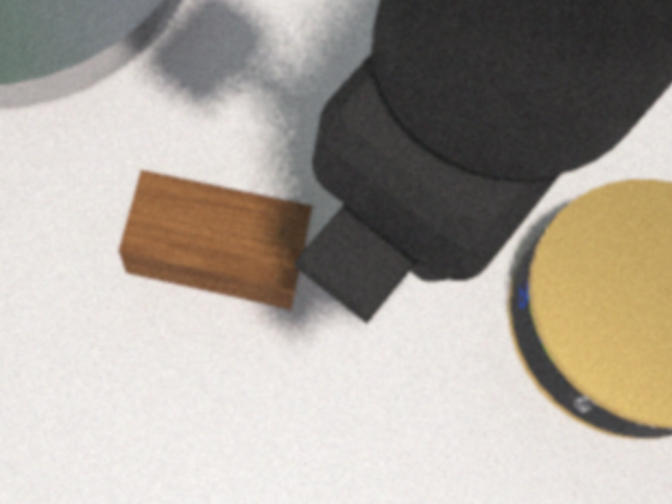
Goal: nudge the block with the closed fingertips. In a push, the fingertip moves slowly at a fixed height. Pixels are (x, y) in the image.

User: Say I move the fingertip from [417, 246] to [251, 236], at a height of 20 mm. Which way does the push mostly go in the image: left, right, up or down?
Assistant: left

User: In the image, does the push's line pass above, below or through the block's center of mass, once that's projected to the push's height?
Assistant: Through it

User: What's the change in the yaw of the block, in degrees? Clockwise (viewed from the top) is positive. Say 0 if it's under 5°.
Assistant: 0
